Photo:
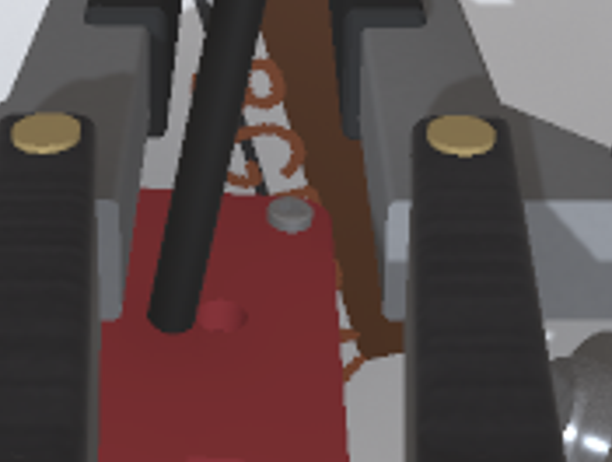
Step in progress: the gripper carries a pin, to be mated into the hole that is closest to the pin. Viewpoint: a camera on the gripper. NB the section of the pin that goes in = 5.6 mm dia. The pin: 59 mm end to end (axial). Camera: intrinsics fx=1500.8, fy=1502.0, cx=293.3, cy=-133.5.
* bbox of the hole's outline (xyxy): [196, 299, 247, 332]
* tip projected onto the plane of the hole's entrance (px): x=170, y=323
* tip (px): x=170, y=320

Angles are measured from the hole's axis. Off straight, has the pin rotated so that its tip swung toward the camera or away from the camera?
Away from the camera

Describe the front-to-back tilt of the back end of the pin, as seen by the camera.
Leaning toward the camera

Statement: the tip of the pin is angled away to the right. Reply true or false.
false

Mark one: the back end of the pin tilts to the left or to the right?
right

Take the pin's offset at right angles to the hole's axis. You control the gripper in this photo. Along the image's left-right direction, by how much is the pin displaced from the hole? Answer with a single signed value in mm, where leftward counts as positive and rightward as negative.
+5.8 mm

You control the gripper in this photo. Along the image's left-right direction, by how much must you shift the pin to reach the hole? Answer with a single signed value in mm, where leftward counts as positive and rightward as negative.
-5.8 mm
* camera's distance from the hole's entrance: 18.0 cm

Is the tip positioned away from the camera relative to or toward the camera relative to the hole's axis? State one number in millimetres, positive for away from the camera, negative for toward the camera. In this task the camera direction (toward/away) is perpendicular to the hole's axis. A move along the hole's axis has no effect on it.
-2.0
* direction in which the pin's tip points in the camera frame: [-0.20, 0.90, 0.39]

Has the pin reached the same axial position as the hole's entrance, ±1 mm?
yes
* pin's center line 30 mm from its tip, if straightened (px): x=186, y=88
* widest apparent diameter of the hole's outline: 51 px
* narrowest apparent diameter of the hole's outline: 33 px
